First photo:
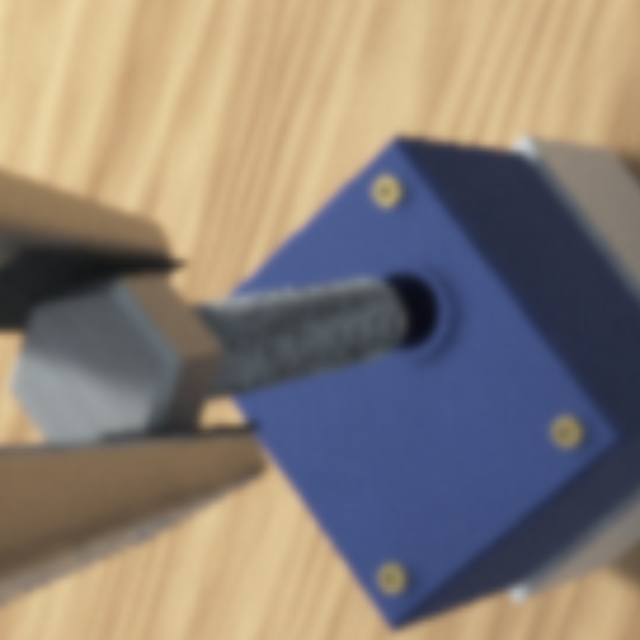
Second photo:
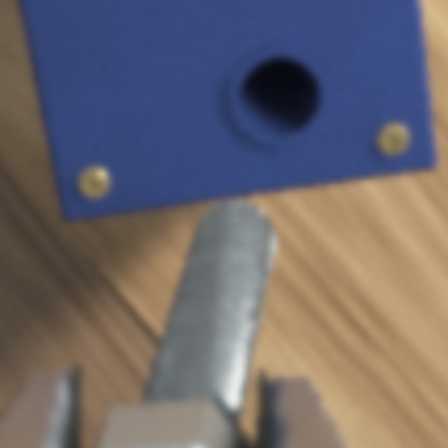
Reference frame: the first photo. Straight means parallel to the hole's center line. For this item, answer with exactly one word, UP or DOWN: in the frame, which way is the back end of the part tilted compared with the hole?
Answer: DOWN

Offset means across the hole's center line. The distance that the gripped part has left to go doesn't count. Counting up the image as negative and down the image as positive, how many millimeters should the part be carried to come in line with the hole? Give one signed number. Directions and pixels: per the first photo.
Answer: -0.8 mm

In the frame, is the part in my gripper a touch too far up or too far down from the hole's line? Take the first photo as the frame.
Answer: down

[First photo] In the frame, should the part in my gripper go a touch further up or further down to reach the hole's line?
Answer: up

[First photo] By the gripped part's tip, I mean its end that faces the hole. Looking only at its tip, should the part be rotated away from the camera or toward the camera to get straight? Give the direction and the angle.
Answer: Toward the camera, 4.6°

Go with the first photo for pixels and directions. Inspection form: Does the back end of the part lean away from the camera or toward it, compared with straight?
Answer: The back end leans 4.6° toward the camera.

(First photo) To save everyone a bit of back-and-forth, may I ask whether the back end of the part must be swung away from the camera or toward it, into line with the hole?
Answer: Away

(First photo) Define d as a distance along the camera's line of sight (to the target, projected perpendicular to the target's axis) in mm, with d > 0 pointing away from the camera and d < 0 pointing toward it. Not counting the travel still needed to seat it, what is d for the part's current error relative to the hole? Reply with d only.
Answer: -9.7

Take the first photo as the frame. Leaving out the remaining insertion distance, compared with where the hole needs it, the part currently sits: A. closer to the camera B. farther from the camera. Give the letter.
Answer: A
